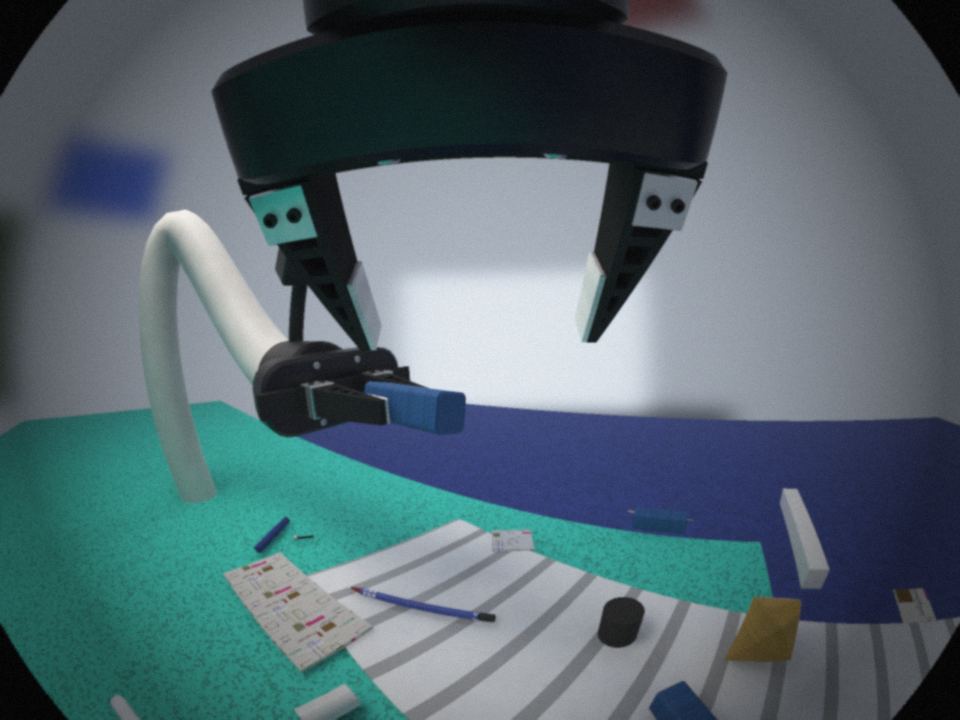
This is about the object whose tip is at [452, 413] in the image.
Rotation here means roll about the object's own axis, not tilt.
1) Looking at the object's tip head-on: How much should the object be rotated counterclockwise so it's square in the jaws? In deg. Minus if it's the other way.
+13
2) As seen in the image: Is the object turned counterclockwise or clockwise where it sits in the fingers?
clockwise
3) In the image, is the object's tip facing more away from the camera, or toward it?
toward
